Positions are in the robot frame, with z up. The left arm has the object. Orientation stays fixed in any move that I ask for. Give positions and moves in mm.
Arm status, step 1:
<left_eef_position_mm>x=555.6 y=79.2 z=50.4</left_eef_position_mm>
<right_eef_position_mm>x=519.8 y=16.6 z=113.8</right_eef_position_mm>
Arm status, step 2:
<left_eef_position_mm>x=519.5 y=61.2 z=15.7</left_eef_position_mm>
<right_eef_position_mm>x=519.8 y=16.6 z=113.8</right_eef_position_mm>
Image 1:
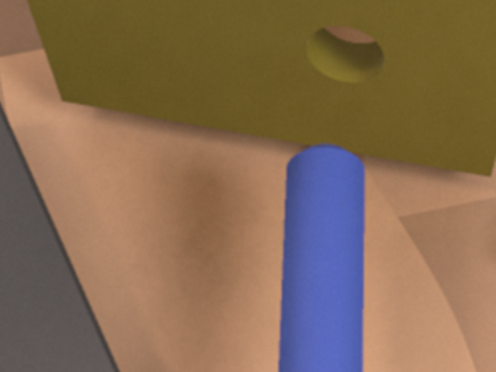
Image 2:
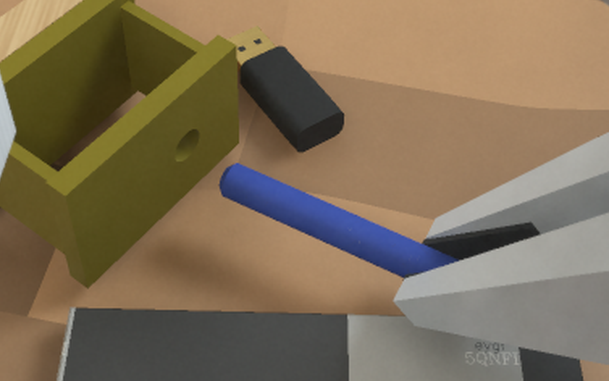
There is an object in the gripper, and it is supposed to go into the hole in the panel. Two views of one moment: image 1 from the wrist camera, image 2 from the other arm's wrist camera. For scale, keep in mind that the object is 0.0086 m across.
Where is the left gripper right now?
x=519.5 y=61.2 z=15.7

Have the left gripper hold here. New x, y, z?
x=519.5 y=61.2 z=15.7
